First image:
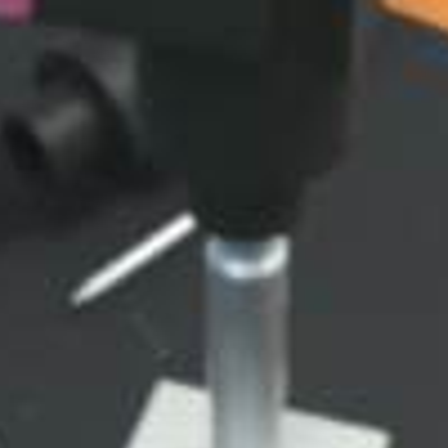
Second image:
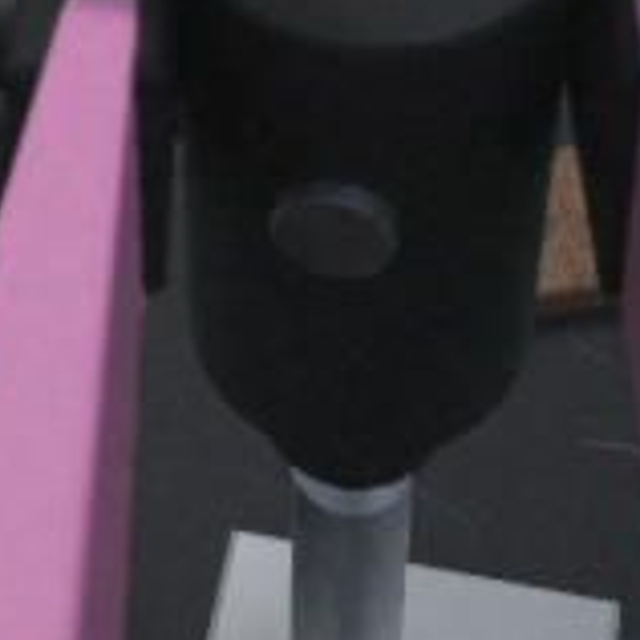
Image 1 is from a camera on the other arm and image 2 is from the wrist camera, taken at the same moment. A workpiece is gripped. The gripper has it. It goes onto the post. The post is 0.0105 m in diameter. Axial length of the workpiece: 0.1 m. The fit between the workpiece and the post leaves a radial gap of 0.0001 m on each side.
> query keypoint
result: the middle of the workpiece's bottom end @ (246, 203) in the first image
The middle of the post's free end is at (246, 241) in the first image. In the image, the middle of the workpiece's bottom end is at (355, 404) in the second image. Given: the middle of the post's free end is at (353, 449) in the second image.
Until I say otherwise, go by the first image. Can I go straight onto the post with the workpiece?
Yes. It's lined up and straight, so push it straight on.
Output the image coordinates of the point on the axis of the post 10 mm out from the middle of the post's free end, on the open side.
(247, 185)
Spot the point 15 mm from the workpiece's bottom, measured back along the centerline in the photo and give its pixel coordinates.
(246, 113)
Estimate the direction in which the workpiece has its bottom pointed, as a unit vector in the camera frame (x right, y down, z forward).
[0.03, 0.68, 0.73]
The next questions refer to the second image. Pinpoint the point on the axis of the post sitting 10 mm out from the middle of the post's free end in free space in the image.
(355, 383)
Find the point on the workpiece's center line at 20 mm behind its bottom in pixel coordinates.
(361, 259)
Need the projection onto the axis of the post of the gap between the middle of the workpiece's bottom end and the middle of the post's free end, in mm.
6.9 mm
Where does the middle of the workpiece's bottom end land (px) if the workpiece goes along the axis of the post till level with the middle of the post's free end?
(353, 450)
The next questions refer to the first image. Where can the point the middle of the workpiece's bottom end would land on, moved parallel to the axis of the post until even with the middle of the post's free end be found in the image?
(246, 241)
